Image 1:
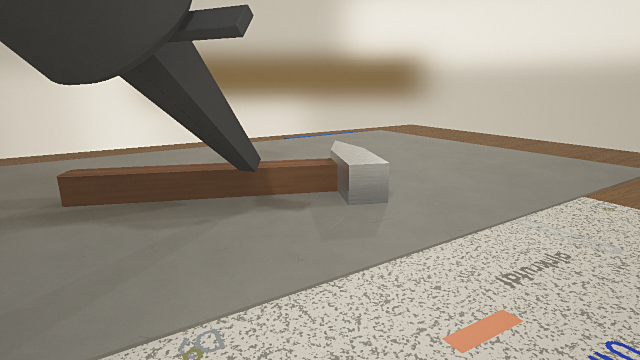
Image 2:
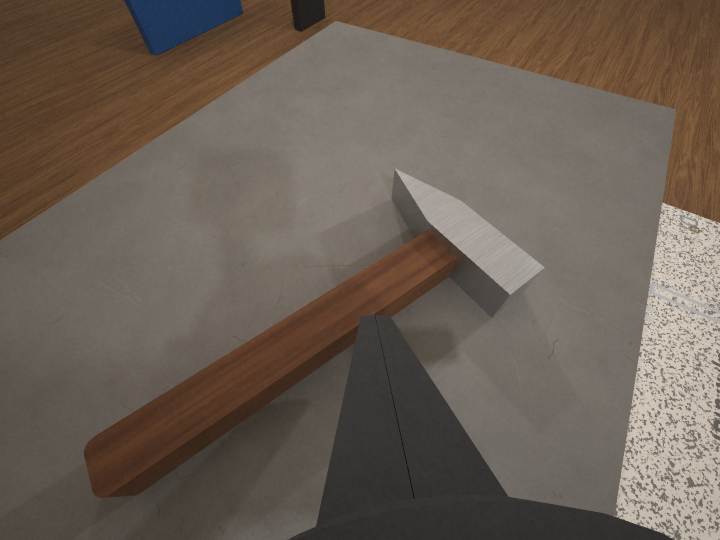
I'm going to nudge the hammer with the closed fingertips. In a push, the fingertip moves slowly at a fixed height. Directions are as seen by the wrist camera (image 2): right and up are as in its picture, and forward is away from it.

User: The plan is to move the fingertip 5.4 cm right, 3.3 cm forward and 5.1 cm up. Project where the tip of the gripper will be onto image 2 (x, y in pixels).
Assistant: (462, 230)

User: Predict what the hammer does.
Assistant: It slides along with almost no turn.

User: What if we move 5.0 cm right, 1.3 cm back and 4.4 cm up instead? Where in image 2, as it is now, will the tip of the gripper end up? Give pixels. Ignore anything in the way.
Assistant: (484, 233)

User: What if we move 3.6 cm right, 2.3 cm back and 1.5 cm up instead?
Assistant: (461, 297)

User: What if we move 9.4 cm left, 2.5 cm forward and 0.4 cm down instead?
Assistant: (211, 323)

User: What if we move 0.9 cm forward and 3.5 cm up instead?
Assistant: (374, 255)

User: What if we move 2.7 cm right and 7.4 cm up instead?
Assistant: (428, 177)

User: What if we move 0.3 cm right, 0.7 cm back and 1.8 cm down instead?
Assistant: (381, 363)

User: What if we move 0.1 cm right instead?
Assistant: (377, 323)
